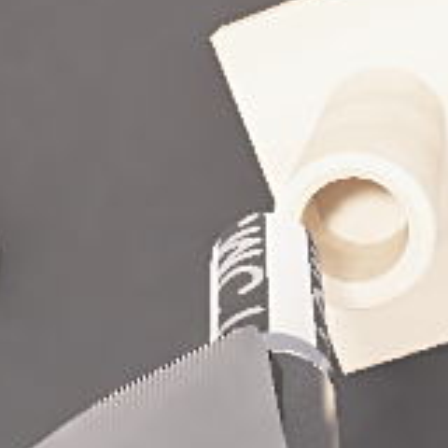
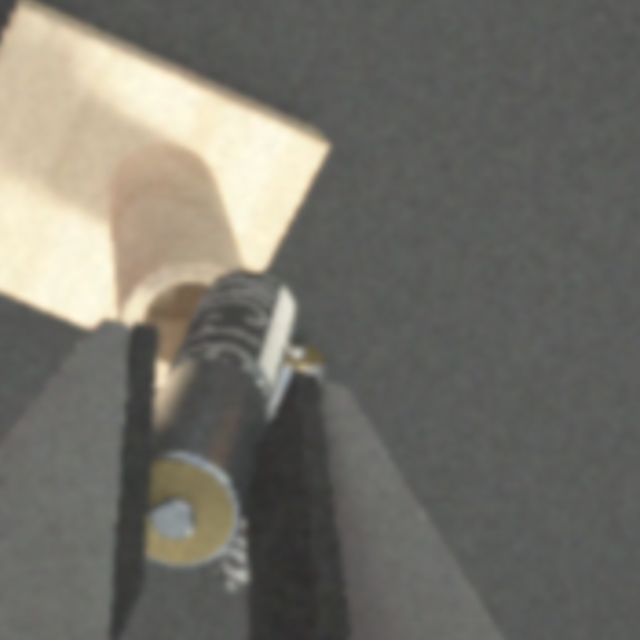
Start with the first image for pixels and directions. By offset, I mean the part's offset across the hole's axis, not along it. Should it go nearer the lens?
Yes
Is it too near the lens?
No
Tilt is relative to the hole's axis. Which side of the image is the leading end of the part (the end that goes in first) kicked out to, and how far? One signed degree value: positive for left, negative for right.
12°
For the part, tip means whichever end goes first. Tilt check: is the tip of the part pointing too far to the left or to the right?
left
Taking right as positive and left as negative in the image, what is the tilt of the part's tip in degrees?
-12°
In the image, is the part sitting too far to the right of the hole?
No
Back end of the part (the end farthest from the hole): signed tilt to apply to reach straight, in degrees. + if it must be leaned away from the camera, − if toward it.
-8°
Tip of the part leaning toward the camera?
Yes
